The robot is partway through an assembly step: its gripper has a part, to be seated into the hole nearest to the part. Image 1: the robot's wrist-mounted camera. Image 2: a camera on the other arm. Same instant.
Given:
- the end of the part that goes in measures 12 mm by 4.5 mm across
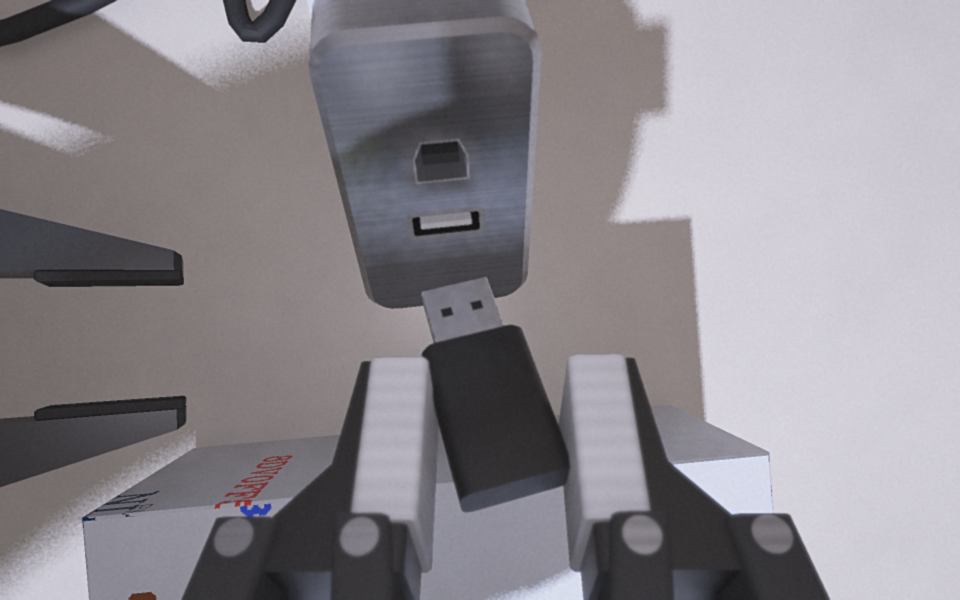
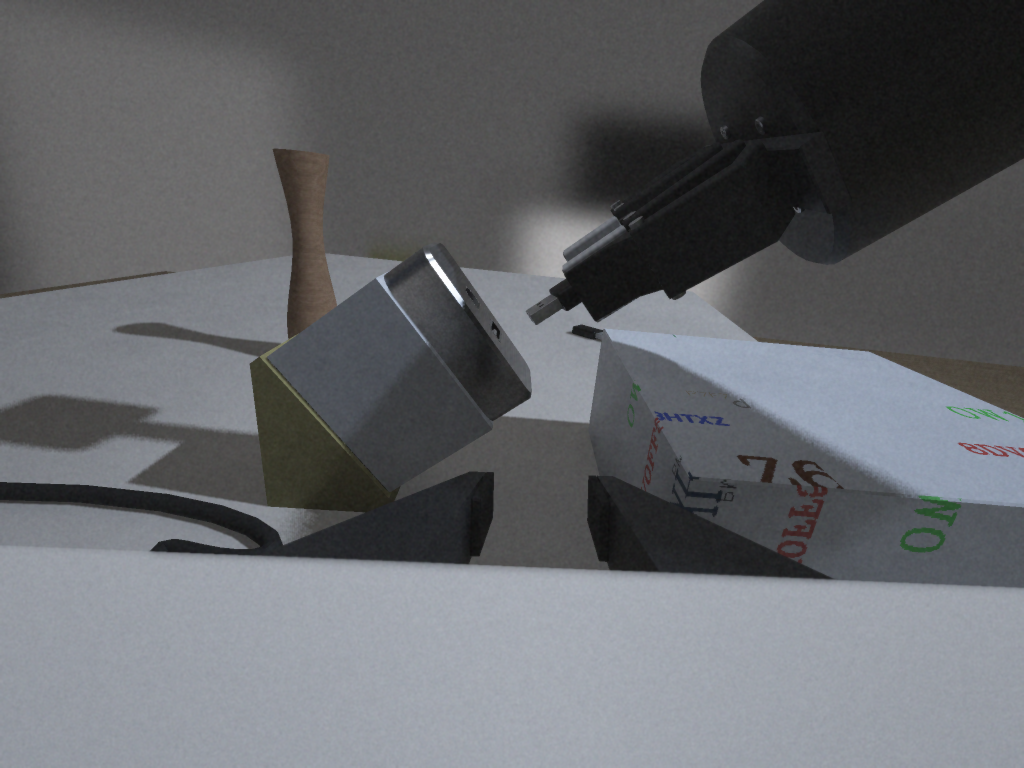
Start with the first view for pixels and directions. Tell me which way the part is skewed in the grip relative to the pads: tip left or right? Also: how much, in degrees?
16 degrees left

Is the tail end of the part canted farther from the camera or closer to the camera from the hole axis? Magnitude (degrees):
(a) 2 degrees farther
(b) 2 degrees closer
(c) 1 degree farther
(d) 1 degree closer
a

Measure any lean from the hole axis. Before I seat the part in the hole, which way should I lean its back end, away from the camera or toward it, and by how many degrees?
Toward the camera, by 2 degrees.

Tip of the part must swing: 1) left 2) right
2

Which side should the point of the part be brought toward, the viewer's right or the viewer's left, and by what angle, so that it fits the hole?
The viewer's right, 8°

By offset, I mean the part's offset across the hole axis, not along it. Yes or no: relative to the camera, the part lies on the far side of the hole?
Yes
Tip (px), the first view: [454, 290]
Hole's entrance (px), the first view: [446, 223]
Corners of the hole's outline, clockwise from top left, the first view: [411, 217], [479, 210], [479, 229], [414, 236]
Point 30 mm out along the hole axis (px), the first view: [463, 357]
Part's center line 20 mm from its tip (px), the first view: [484, 386]
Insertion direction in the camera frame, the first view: [-0.12, -0.78, 0.61]
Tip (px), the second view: [530, 318]
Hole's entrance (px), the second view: [495, 330]
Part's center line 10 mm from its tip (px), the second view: [552, 303]
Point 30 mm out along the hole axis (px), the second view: [562, 286]
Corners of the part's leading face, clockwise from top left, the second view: [525, 310], [529, 315], [536, 325], [531, 320]
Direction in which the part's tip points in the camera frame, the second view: [-0.84, 0.54, 0.03]
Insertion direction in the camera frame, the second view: [-0.83, 0.52, 0.18]
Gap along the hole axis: 13.6 mm
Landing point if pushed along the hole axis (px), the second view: [500, 337]
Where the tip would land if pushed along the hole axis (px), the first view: [447, 236]
